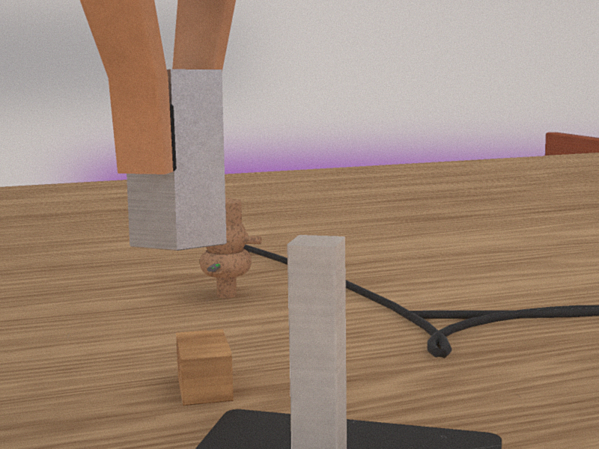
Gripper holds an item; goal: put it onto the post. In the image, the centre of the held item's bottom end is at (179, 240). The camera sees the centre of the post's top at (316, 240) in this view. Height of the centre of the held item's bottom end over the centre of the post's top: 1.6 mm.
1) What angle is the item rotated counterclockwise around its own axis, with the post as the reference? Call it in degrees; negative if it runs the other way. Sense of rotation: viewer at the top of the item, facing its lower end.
-10
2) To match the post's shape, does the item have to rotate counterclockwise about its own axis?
yes
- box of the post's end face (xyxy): [286, 234, 345, 247]
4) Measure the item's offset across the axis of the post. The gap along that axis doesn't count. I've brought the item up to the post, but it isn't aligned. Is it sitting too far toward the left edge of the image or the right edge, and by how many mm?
The left edge, 35 mm
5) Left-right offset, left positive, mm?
35 mm
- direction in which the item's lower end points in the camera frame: [0.01, 0.99, 0.16]
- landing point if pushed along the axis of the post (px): (179, 247)
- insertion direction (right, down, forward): [0.02, 0.98, 0.19]
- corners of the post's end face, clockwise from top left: (286, 245), (298, 234), (345, 236), (335, 247)
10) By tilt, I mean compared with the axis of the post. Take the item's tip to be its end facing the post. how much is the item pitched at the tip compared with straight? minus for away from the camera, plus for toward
+2°
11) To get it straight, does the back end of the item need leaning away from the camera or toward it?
Toward the camera
